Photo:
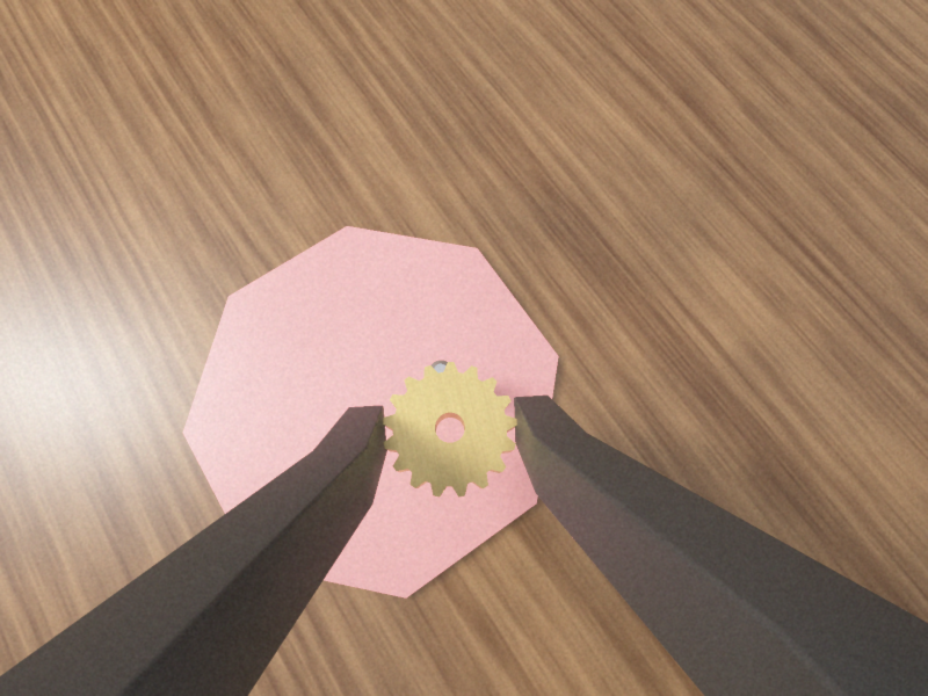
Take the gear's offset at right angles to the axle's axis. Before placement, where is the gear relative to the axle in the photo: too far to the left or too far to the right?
It's too far to the right.
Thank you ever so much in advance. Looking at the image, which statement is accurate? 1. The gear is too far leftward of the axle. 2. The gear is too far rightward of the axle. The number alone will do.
2
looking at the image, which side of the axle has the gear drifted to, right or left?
right
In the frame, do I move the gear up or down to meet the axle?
up
